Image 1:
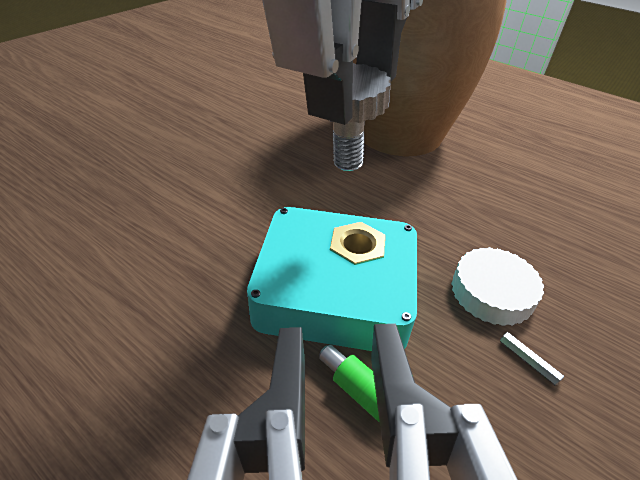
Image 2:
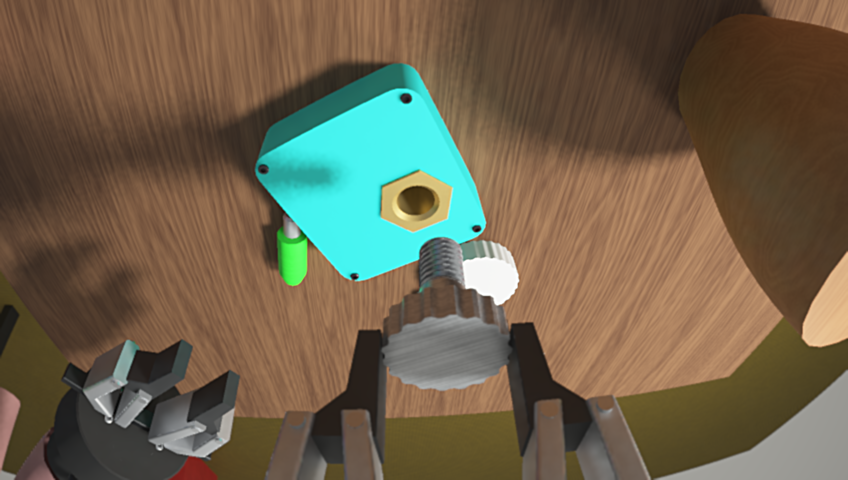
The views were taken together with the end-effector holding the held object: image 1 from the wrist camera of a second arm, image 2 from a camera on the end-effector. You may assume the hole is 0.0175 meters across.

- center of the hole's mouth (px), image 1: (358, 241)
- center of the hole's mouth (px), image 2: (416, 203)

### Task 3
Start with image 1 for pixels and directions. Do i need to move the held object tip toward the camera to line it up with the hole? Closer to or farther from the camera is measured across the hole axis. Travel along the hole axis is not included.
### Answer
yes

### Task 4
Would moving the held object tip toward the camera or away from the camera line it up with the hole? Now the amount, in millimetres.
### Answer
toward, 11.2 mm
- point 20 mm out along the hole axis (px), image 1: (362, 215)
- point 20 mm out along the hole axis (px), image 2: (419, 234)
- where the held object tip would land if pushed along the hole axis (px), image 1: (341, 226)

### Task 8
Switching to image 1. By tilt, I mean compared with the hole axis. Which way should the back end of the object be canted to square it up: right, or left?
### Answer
It should be canted right.
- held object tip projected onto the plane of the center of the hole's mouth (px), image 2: (427, 176)
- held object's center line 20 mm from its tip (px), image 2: (442, 292)
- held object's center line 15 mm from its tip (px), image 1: (348, 138)
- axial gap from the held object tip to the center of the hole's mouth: 45.6 mm
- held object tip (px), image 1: (348, 162)
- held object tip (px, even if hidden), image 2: (440, 251)
